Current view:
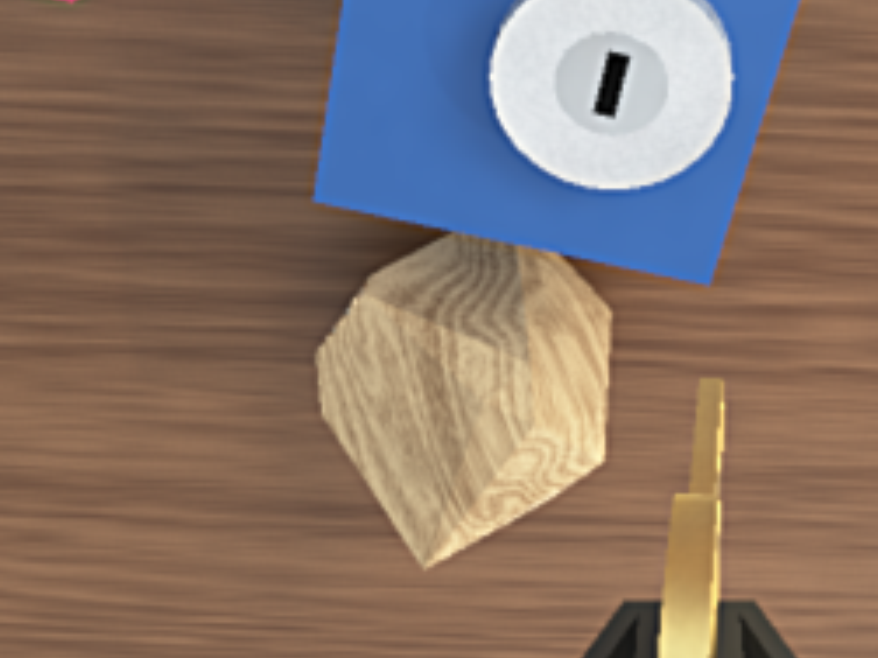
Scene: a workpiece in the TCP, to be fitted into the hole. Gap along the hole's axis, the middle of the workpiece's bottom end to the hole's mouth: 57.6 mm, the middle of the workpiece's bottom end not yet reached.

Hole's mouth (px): (611, 84)
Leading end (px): (712, 397)
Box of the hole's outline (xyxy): [592, 50, 630, 118]
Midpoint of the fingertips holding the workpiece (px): (689, 649)
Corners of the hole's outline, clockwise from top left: (608, 50), (630, 55), (614, 118), (592, 113)
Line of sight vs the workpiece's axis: 33°
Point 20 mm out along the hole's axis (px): (604, 165)
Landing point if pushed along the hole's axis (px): (704, 105)
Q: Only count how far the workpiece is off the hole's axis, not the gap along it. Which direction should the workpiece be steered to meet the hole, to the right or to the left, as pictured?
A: It should be steered to the left.
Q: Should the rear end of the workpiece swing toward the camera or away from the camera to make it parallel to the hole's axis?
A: Away
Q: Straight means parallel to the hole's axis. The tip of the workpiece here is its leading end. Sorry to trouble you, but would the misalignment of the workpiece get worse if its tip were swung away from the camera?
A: Yes
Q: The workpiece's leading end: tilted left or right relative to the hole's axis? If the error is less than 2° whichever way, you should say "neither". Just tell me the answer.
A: Right
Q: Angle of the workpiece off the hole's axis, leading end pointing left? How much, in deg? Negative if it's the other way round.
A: -4
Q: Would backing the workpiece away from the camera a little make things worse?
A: Yes
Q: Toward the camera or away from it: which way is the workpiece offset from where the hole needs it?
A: Away
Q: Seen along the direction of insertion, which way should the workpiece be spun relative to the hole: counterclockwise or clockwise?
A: It should be spun clockwise.
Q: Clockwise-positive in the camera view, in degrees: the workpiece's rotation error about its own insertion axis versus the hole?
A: -14°
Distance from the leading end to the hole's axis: 11.7 mm
